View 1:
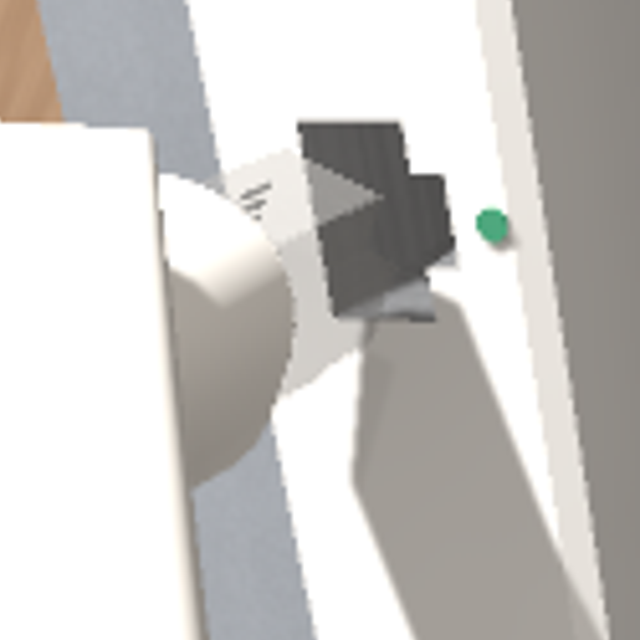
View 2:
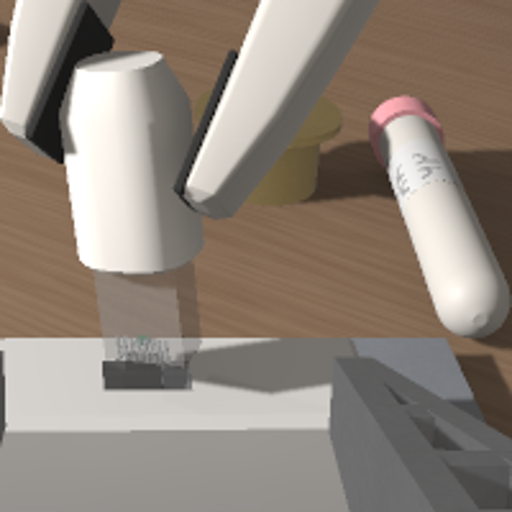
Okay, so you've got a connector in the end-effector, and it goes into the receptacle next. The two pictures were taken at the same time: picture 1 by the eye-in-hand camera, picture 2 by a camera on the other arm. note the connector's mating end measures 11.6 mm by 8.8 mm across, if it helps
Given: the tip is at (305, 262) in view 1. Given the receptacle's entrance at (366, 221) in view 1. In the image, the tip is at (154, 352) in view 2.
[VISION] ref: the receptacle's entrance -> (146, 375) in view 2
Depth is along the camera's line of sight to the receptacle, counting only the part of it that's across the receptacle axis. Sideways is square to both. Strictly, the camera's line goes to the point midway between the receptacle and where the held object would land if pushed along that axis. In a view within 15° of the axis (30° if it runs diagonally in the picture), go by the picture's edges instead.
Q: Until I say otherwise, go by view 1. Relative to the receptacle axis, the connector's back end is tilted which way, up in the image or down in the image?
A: Up

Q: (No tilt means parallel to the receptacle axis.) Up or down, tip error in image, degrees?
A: Down 4°

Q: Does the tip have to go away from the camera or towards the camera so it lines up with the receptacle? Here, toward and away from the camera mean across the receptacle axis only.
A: Towards

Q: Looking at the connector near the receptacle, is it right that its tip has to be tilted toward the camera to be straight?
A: Yes

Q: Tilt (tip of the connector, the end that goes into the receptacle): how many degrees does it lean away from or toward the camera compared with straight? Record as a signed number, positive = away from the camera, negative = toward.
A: 9°

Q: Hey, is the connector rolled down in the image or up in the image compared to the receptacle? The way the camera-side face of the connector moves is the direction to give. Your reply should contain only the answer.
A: Down

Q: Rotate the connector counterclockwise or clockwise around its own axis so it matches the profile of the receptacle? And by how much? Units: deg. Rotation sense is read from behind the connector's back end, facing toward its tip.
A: Counterclockwise, 26°
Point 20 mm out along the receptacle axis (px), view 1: (171, 352)
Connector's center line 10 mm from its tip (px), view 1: (219, 303)
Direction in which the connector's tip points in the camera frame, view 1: [0.49, -0.35, 0.80]
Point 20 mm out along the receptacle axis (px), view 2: (152, 250)
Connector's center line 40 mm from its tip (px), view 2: (119, 69)
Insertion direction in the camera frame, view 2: [-0.04, 0.83, 0.56]
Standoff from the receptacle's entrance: 5 mm
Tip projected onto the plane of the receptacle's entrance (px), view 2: (152, 381)
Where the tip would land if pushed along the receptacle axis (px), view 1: (348, 233)

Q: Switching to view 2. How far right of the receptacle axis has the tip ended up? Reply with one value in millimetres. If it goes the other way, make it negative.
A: +1

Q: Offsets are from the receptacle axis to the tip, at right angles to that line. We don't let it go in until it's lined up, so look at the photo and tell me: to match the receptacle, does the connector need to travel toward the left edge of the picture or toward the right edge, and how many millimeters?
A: Toward the left edge, 1 mm
